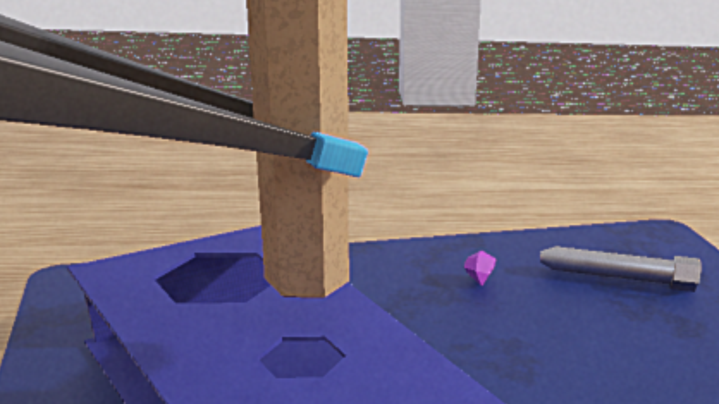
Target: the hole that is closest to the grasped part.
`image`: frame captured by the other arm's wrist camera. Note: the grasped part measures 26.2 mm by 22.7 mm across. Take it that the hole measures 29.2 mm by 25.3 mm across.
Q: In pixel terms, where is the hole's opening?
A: (301, 356)

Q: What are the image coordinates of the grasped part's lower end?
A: (307, 282)

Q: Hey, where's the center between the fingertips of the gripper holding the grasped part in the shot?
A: (332, 143)

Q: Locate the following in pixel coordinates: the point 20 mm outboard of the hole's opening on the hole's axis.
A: (298, 303)

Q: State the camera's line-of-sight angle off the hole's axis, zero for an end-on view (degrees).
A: 58 degrees

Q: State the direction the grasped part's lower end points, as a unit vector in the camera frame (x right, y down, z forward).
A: [-0.08, 0.85, 0.53]

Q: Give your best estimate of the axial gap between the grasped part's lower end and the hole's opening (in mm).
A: 26 mm

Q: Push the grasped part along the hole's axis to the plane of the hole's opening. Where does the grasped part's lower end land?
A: (311, 353)

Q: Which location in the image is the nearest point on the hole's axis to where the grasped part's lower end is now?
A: (296, 285)

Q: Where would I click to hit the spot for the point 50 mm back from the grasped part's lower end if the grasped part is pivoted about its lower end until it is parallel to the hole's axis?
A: (297, 125)

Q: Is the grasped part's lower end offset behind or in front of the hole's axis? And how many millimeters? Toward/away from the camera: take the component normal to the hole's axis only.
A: Behind, 2 mm

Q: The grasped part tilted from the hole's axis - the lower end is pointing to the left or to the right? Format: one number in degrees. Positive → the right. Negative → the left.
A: -1

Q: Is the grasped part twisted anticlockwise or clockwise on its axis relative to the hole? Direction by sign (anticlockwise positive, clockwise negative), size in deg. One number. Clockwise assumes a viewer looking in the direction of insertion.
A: -3

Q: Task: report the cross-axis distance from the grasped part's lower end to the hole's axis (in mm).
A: 4 mm
